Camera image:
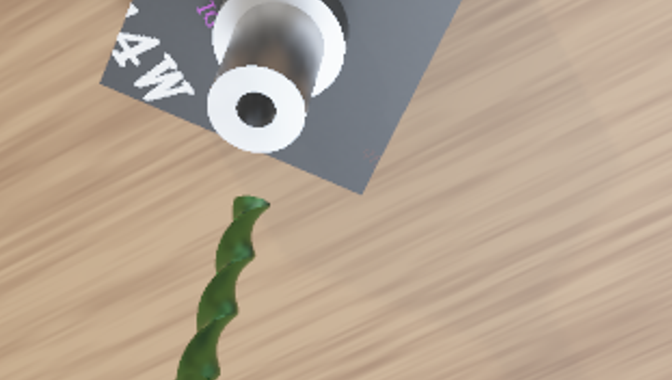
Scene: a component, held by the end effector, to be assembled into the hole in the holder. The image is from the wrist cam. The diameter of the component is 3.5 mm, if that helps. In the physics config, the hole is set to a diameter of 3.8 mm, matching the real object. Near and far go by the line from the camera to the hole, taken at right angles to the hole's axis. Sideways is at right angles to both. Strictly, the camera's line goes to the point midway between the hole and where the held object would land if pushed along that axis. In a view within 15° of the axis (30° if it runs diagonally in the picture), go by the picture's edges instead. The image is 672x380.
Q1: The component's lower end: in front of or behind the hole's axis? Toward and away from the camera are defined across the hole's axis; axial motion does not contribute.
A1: behind
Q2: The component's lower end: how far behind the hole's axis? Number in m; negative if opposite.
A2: 0.006
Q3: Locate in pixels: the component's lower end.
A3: [252, 203]
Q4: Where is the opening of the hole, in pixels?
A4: [256, 109]
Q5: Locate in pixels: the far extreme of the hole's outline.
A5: [250, 126]
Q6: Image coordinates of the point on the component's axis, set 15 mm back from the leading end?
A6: [223, 294]
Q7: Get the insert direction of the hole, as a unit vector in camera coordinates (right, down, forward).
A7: [0.03, -0.55, 0.83]
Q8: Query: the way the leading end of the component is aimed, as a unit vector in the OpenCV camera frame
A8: [0.03, -0.55, 0.83]
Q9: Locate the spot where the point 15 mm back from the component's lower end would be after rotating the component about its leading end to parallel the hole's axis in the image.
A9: [223, 294]
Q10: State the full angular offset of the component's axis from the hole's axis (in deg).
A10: 0
